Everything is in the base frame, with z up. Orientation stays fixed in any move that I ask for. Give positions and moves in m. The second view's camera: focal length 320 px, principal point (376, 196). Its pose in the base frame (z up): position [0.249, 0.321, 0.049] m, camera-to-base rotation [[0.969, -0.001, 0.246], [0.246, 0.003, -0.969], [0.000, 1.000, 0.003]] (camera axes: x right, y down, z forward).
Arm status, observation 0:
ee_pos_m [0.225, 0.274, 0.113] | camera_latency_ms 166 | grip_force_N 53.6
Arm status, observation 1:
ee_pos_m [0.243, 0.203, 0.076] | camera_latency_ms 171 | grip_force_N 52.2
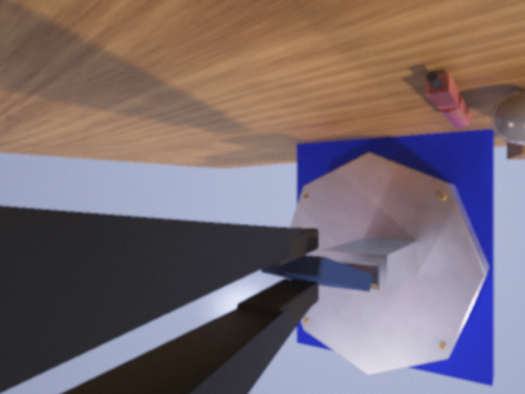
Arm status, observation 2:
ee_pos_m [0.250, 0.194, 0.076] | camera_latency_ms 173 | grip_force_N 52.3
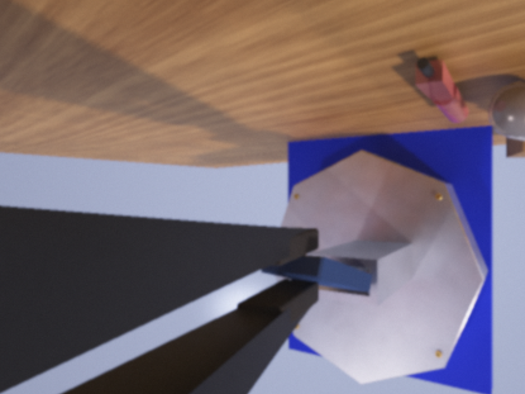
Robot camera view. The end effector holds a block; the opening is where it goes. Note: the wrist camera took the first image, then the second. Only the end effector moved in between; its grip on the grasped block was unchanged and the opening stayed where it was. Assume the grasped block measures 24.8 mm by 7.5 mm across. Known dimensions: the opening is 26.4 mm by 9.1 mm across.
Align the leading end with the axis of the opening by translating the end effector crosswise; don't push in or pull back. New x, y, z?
[0.247, 0.191, 0.076]

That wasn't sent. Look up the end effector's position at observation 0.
[0.225, 0.274, 0.113]

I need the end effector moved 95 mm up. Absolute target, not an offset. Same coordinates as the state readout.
[0.250, 0.194, 0.171]
